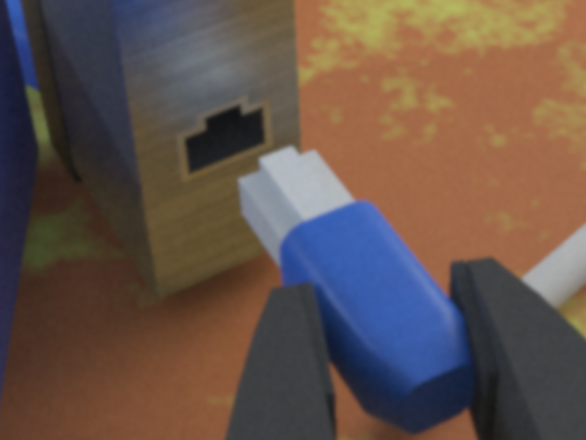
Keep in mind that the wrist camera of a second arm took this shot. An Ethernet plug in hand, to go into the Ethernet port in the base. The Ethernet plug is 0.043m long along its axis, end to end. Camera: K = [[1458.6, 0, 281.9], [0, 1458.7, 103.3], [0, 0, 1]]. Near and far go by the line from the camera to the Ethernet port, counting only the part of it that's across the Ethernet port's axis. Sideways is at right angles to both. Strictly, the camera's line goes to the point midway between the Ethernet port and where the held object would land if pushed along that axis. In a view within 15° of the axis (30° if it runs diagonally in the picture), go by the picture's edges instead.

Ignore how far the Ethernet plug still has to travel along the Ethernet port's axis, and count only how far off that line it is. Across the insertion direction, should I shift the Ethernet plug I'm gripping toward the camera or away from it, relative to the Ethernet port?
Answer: I should shift it toward the camera.
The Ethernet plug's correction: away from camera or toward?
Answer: Toward the camera.
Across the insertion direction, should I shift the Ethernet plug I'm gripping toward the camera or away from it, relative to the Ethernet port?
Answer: I should shift it toward the camera.
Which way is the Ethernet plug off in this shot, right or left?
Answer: It's off to the right.
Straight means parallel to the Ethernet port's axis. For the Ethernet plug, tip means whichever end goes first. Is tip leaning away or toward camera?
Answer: away
